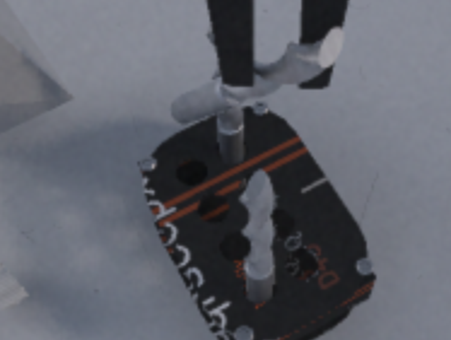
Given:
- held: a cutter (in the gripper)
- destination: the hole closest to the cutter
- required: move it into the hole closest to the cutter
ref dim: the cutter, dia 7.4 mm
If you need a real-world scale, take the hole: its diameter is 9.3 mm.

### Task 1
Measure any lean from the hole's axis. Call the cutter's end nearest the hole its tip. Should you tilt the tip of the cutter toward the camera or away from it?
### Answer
toward
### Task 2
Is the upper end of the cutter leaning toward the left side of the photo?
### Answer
No
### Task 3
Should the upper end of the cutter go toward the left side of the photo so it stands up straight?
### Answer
Yes
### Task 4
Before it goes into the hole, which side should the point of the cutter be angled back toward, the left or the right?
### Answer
It should be angled back toward the right.
